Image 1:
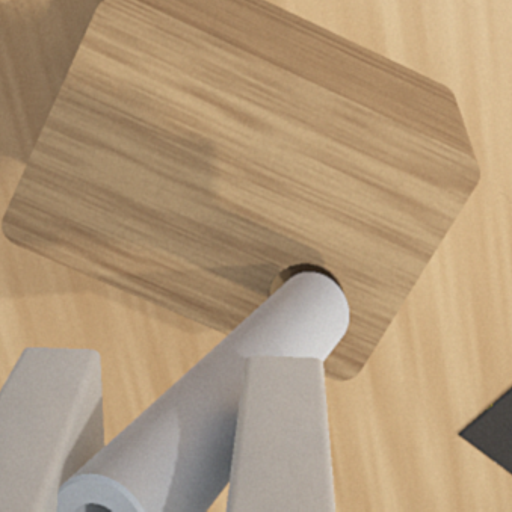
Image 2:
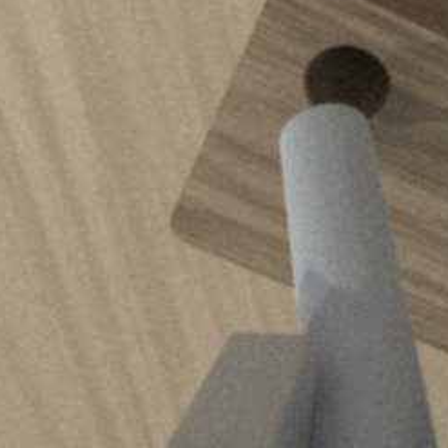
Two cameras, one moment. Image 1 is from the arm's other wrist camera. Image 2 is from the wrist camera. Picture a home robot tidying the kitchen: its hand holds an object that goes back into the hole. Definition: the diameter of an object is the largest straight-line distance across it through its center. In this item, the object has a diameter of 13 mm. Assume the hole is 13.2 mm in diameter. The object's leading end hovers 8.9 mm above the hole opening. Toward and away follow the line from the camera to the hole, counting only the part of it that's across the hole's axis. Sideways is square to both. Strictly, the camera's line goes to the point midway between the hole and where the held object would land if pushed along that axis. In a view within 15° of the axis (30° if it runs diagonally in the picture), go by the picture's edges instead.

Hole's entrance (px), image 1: (305, 296)
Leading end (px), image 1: (313, 310)
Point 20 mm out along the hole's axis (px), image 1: (302, 376)
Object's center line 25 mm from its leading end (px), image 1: (255, 372)
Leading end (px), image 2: (325, 136)
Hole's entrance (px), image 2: (347, 85)
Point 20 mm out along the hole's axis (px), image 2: (314, 152)
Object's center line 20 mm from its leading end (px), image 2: (342, 245)
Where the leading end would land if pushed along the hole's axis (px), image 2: (339, 108)
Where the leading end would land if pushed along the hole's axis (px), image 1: (313, 277)
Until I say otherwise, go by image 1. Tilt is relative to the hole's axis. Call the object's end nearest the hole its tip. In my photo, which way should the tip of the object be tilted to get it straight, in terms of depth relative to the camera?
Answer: Toward the camera
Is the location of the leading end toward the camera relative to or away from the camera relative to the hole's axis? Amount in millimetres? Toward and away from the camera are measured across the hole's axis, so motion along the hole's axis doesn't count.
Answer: 4.0 mm toward
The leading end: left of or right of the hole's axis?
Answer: Right
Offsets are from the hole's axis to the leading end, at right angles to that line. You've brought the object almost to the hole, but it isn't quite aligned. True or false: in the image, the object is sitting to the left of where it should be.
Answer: False
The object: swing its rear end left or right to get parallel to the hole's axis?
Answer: Right
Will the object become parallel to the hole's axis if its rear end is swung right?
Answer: Yes
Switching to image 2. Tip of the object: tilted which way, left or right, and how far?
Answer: 24° to the left
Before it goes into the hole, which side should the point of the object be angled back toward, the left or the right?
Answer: It should be angled back toward the right.
